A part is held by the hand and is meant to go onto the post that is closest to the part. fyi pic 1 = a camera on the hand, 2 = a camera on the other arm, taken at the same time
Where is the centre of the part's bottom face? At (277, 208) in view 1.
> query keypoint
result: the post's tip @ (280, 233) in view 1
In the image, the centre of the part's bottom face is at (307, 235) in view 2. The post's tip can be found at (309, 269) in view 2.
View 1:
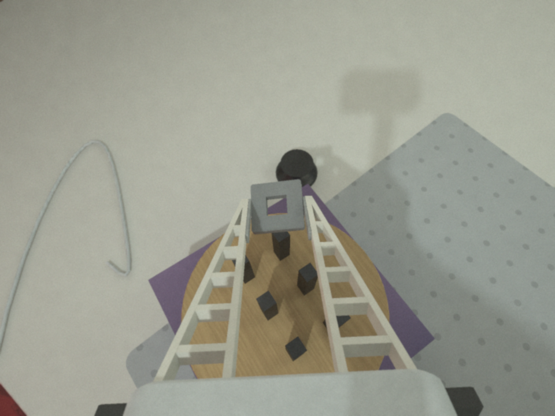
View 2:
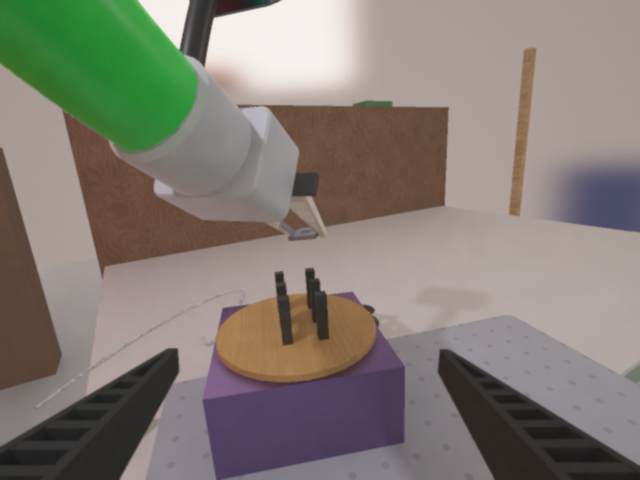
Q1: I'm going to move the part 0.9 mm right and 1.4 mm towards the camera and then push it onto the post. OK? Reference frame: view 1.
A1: No. Swing the part's top 7° right and 4° away from the camera, pivoting on its leading end. Twist it 31° counterclockwise, as seen from its top. Then make that move, and guide it straight on.

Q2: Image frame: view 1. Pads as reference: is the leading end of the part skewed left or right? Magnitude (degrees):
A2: Hard to tell from this view: somewhere between 1° left and 29° right. I'd look again from closer, or from another side.
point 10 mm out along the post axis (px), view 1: (280, 227)
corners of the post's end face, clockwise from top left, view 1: (271, 231), (282, 224), (290, 235), (278, 242)
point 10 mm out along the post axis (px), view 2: (309, 260)
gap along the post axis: 34.8 mm
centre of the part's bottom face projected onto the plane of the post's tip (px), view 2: (309, 268)
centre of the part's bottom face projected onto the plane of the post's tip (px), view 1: (279, 231)
